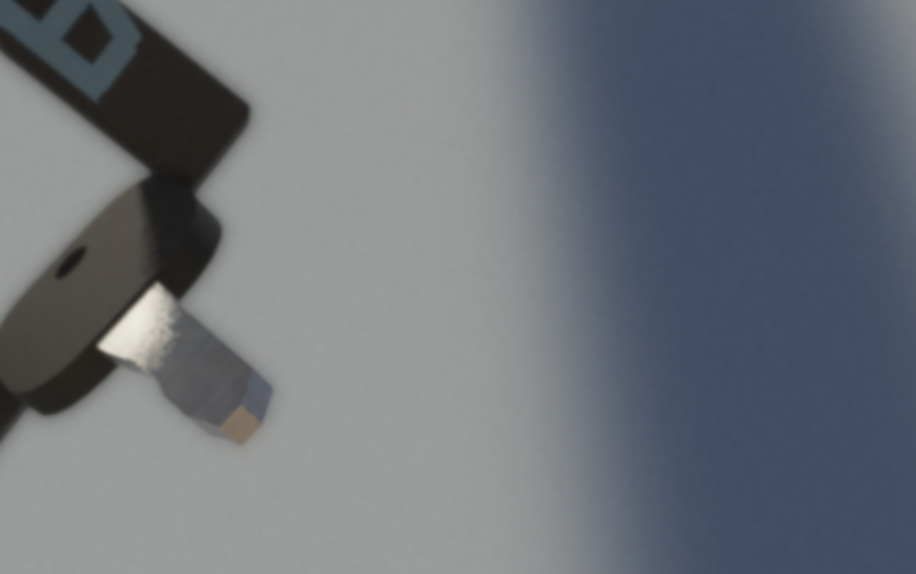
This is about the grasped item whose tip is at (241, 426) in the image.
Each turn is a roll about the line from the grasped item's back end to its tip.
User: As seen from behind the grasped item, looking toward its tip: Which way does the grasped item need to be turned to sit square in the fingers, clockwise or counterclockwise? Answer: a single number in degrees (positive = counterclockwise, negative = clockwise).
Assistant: -4

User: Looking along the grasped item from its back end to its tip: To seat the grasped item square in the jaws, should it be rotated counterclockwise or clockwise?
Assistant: Clockwise
